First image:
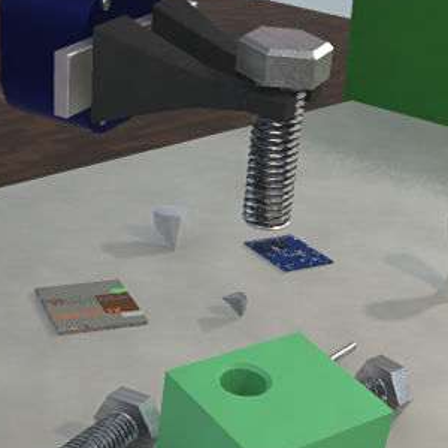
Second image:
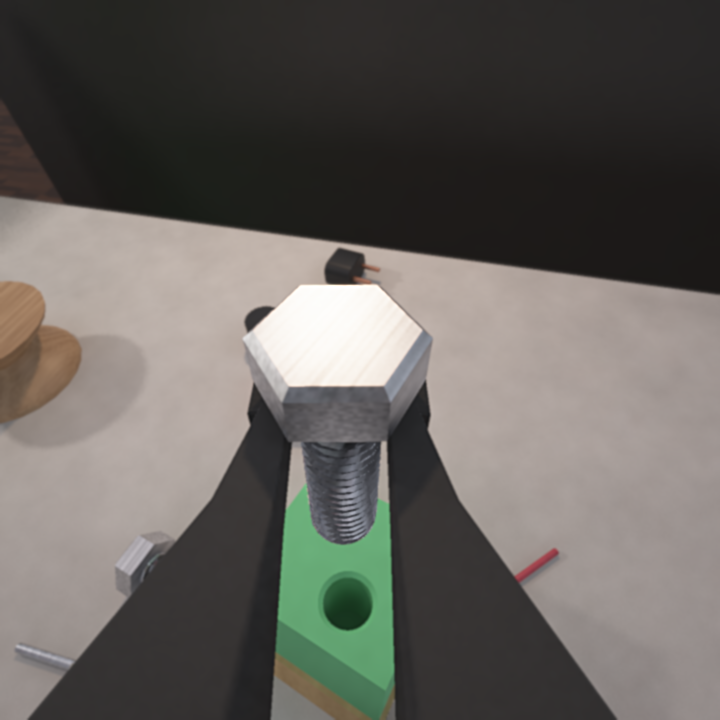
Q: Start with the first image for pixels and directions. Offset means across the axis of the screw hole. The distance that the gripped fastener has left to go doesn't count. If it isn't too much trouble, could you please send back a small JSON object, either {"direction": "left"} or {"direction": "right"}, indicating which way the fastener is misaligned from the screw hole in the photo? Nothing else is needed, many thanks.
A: {"direction": "left"}

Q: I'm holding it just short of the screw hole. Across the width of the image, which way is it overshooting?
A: To the left.

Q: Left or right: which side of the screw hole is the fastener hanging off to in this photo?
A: left

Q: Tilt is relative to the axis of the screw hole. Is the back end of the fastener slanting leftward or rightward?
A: It slants leftward.

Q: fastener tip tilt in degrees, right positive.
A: 2

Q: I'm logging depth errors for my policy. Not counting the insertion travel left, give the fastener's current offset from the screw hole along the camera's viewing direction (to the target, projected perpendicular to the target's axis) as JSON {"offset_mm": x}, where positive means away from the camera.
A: {"offset_mm": 2.1}

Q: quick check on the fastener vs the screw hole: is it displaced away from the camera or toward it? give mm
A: away from the camera, 2.1 mm

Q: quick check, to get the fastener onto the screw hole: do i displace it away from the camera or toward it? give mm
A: toward the camera, 2.1 mm
